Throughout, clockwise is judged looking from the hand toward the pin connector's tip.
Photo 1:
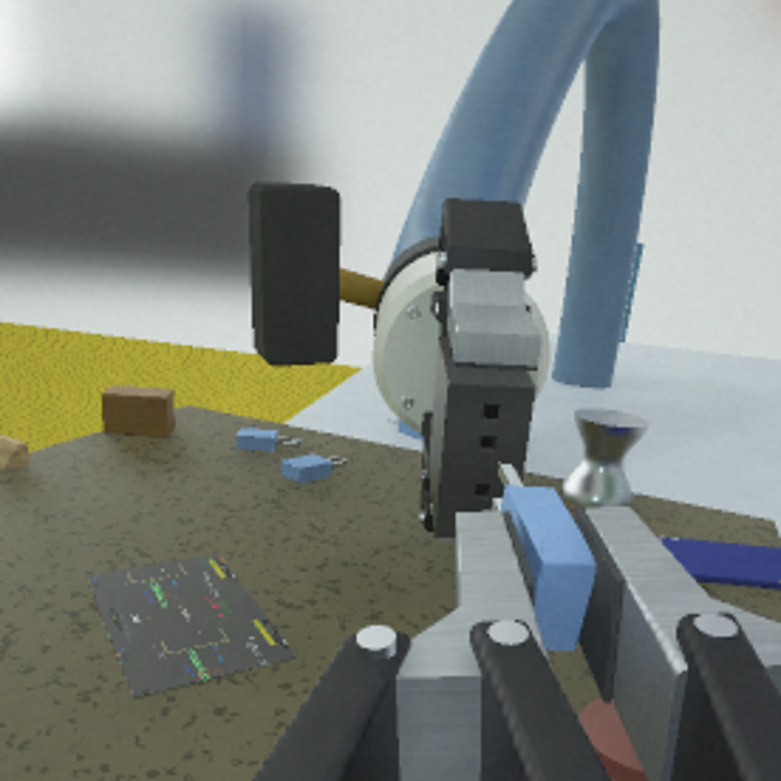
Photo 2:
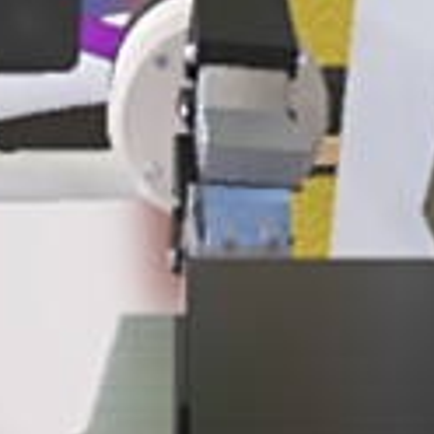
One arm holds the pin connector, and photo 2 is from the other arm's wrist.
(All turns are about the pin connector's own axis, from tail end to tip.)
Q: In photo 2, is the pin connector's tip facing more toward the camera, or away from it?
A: toward
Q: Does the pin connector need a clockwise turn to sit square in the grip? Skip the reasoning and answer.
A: no
